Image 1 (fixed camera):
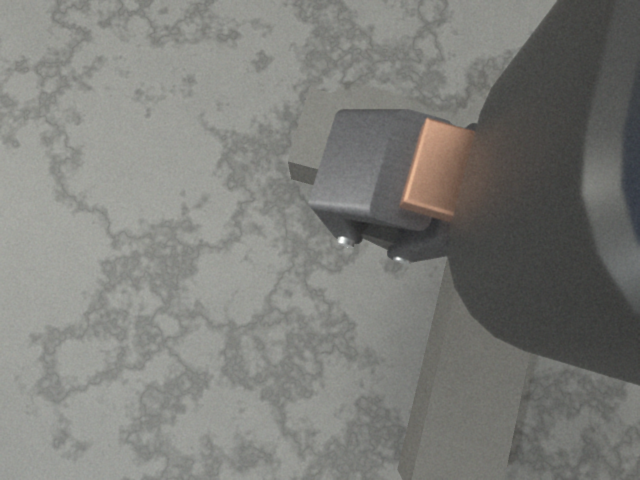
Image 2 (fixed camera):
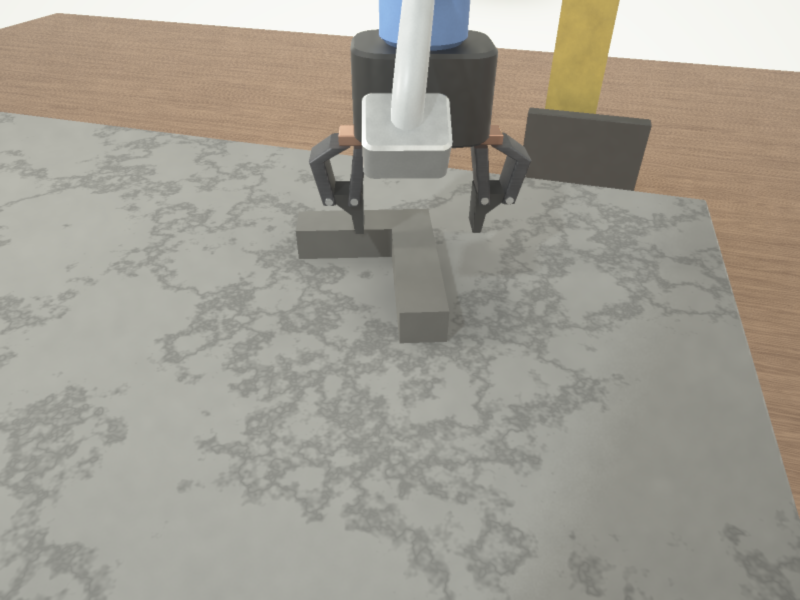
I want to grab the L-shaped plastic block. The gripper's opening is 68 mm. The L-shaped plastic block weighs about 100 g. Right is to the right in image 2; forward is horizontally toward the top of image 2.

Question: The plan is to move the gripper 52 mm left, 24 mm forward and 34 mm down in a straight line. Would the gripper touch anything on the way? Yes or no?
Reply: Yes
